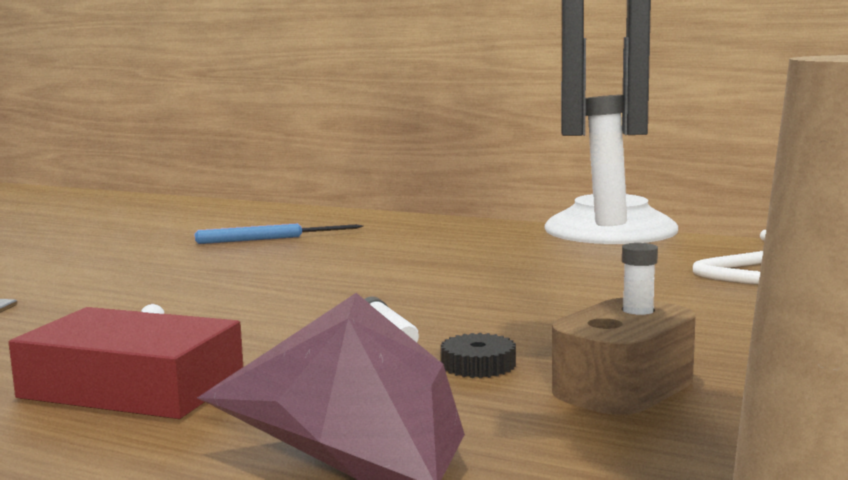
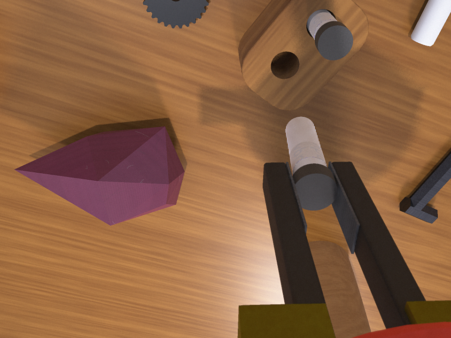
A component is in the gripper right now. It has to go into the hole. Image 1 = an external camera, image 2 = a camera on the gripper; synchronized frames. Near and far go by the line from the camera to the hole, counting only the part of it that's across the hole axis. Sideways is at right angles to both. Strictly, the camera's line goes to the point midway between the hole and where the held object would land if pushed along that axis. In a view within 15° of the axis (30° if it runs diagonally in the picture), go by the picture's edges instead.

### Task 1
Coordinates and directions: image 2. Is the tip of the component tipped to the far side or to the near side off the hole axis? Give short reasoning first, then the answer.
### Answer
If it were straight, the component would be seen about 30° from end-on
It's seen about 26° from end-on
Its tail end leans 30 - 26 = 4° to the near side, so its tip points to the far side
Final answer: Far side
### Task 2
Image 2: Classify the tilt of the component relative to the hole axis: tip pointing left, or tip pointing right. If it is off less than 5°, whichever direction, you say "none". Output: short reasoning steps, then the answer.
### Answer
Tip at (299, 128)
30 mm back along its center line: (310, 171)
If it were straight, that would be at (316, 175)
The difference has a component of 4.9 px left
At about 3.35 px/mm, that's 4.9 / 3.35 = 1.5 mm
Its tail end leans asin(1.5 / 30) = 3° that way, so its tip points right
Final answer: none
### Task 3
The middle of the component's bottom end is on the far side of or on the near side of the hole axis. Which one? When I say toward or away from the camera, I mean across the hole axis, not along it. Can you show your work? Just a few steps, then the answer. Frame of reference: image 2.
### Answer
Image 2: tip at (299, 128), hole at (285, 65)
Image 1: tip at (611, 223), hole at (604, 323)
Let g be the gap along the axis, d the offset away from image 2's camera, and s the offset to the right in image 2
s ≈ -3.4 mm
In image 2 it looks 22.7 mm out along the axis: 0.38 g + 0.92 d + 0.02 s = 22.7
In image 1 it looks 32.4 mm out along the axis: 0.95 g - 0.26 d + 0.15 s = 32.4
Solving: g = 37.2 mm, d = 9.4 mm
Final answer: Far side
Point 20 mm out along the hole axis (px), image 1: (606, 267)
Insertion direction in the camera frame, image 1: [0.02, 0.97, 0.22]
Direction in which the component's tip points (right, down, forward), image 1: [0.09, 0.98, 0.17]
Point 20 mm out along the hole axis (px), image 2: (292, 84)
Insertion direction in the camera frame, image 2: [-0.04, -0.55, 0.83]
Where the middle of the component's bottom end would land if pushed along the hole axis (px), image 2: (284, 87)
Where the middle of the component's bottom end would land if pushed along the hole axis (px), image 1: (609, 332)
